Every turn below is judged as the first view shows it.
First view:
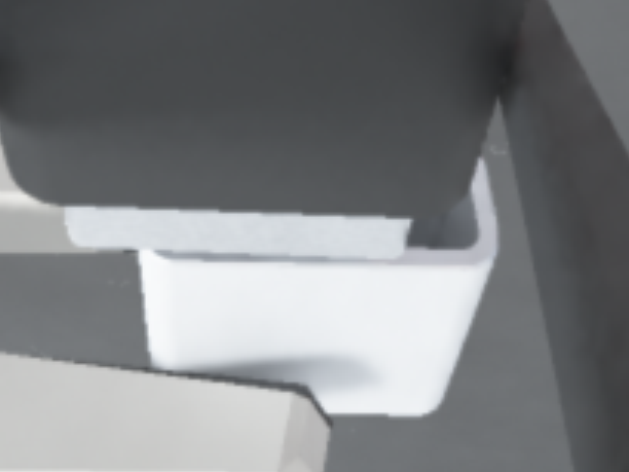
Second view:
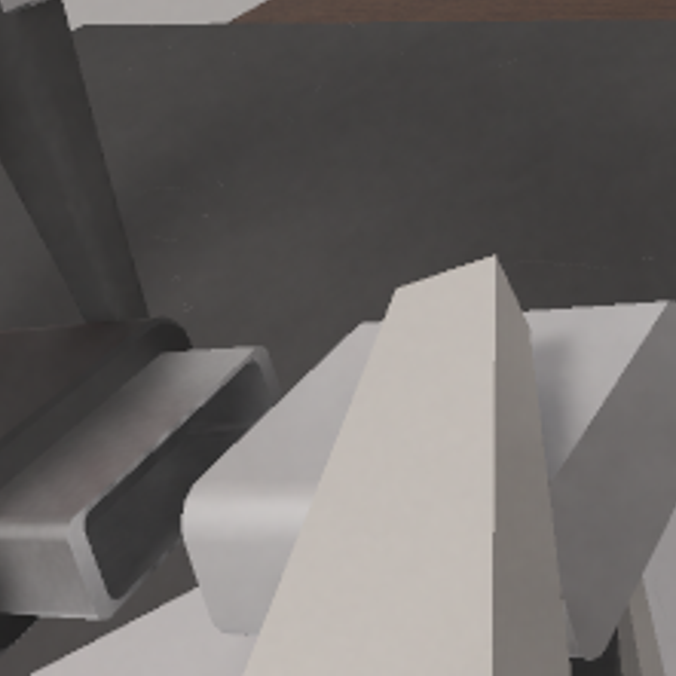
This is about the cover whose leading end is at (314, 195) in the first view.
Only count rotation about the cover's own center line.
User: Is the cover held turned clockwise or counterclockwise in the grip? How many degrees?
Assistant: counterclockwise, 13.2°
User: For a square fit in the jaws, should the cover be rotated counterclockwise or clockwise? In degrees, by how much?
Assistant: clockwise, 13.2°
